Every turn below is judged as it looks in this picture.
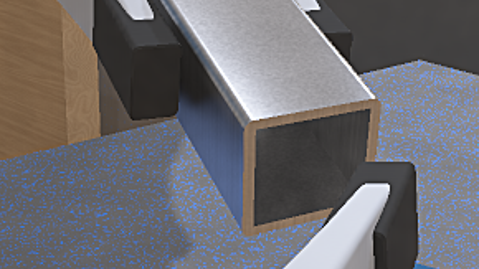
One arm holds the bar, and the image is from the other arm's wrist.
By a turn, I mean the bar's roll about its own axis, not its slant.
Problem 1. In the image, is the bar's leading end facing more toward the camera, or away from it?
toward
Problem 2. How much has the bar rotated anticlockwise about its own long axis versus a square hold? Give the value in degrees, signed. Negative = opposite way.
4
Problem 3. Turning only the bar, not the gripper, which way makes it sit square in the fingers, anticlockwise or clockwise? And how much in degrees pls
clockwise, 4°
